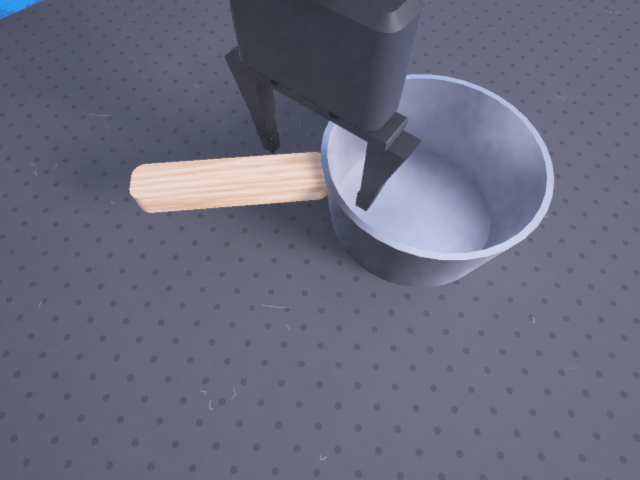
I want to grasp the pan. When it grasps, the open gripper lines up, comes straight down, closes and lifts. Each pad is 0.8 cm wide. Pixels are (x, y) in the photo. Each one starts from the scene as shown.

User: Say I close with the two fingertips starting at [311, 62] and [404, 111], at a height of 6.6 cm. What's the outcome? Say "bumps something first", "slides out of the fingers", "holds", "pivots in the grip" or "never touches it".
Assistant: never touches it

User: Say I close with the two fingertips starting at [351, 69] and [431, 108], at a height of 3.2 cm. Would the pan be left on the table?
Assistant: Yes.
